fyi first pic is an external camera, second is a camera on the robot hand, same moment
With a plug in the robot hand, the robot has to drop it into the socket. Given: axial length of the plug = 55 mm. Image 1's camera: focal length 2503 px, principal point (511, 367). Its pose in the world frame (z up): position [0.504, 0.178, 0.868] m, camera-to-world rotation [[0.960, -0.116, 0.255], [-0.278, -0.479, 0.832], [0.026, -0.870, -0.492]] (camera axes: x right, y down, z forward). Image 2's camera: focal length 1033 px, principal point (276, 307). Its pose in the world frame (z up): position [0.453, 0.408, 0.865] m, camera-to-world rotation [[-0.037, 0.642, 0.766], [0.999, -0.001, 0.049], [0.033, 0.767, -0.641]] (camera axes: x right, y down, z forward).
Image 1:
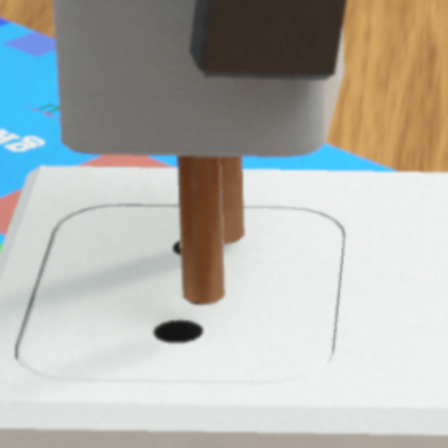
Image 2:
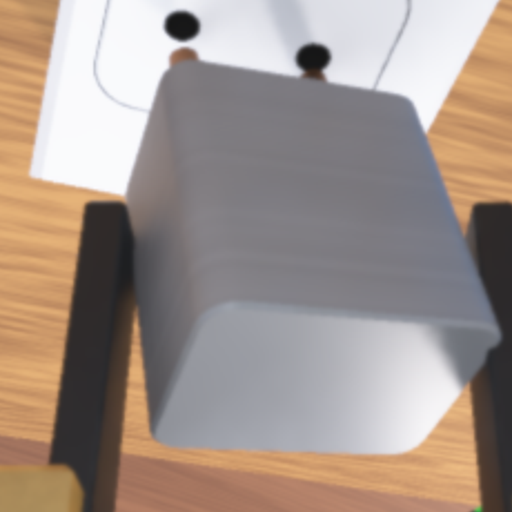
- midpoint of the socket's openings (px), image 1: (187, 288)
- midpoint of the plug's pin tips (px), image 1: (214, 268)
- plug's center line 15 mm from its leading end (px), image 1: (210, 130)
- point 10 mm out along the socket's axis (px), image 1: (183, 202)
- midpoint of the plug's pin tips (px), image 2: (248, 68)
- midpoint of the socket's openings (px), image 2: (248, 42)
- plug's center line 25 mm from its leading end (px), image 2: (278, 195)
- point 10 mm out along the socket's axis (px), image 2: (249, 87)
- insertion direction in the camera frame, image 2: [-0.03, -0.77, 0.64]
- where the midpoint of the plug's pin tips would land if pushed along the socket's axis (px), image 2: (248, 60)
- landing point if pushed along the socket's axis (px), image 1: (215, 285)

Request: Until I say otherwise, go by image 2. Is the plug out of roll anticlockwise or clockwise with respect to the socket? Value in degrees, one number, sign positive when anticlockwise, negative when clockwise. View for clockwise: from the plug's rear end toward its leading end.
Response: -1

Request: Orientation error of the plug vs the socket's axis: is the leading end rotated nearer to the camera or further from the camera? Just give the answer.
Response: nearer

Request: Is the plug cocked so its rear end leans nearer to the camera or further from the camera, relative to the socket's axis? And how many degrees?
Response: 2 degrees further

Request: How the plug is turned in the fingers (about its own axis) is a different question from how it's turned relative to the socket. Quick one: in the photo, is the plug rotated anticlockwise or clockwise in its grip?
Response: It's rotated clockwise in its grip.

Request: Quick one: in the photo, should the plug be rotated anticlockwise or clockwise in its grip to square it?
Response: It should be rotated anticlockwise in its grip.

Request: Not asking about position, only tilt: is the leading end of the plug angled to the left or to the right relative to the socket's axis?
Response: left

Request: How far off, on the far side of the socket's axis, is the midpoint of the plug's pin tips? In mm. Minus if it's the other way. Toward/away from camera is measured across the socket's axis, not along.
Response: 3.0

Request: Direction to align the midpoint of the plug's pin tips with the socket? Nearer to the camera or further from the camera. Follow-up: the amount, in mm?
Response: 3.0 mm nearer

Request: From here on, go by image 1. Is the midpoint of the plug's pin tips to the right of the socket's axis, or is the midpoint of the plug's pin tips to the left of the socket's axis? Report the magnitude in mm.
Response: 2.9 mm right
